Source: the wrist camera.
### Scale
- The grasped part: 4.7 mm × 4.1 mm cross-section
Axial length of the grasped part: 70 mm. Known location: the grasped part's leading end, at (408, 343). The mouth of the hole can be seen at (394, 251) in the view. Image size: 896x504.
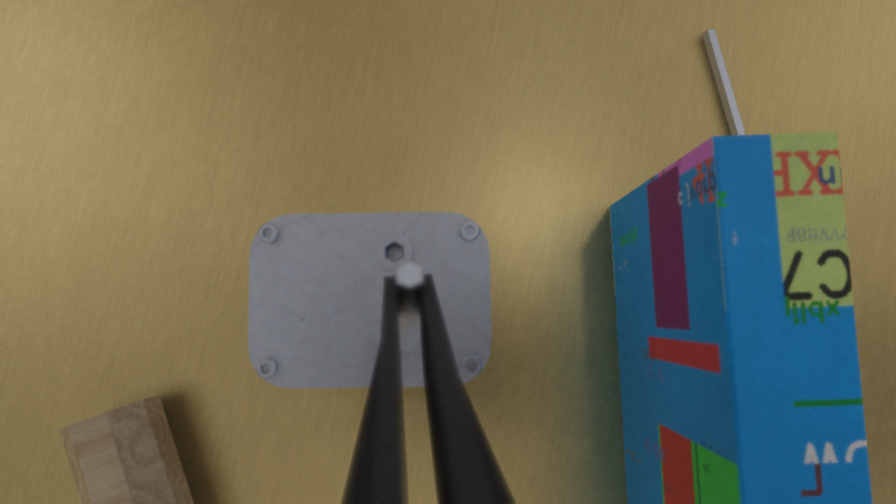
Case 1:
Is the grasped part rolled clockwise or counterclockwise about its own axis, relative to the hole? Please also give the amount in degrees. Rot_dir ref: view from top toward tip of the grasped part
counterclockwise, 3.2°

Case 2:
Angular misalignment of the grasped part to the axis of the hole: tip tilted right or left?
left

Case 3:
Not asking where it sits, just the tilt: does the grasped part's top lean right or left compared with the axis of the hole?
right

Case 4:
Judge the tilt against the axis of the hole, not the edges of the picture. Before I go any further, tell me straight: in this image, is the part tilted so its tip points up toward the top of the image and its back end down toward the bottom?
No

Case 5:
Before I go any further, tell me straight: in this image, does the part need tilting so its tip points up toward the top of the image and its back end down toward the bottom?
Yes

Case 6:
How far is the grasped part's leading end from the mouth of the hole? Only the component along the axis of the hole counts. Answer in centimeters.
Hard to tell when looking along the axis: roughly 0.00 to 1.80 cm. A side view would help.

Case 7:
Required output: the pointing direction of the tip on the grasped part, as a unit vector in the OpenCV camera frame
[-0.06, 0.28, 0.96]

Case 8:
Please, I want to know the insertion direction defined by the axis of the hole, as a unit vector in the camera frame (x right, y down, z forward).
[0.01, 0.09, 1.00]

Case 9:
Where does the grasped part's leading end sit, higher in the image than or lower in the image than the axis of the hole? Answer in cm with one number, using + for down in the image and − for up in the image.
2.44

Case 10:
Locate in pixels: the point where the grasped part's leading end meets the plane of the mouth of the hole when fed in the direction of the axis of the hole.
(410, 341)

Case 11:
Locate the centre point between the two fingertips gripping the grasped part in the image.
(409, 314)

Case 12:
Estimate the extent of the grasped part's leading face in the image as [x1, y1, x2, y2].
[399, 334, 416, 352]
